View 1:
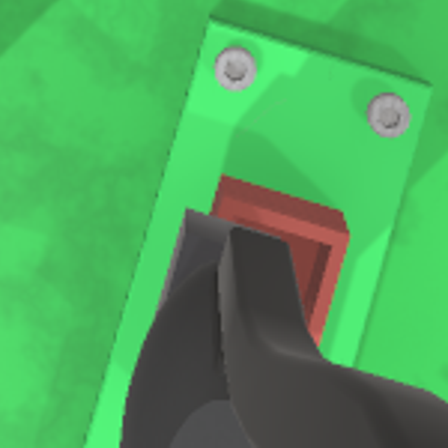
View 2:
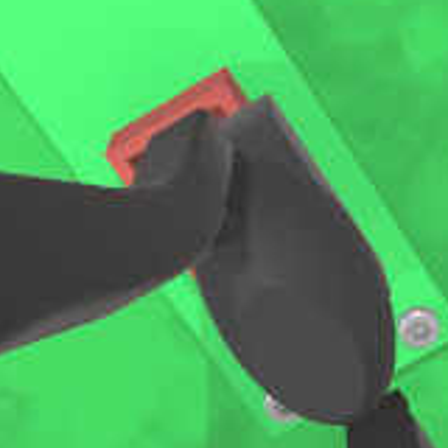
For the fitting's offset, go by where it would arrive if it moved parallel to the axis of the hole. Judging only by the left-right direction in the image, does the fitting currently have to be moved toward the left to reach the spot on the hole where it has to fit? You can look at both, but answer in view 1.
No

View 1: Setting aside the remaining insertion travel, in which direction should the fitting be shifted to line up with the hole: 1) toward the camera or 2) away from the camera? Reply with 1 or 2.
2

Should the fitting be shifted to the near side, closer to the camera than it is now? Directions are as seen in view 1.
No

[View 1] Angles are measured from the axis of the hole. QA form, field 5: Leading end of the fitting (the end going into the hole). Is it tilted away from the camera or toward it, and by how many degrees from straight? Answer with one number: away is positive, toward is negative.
2.5°
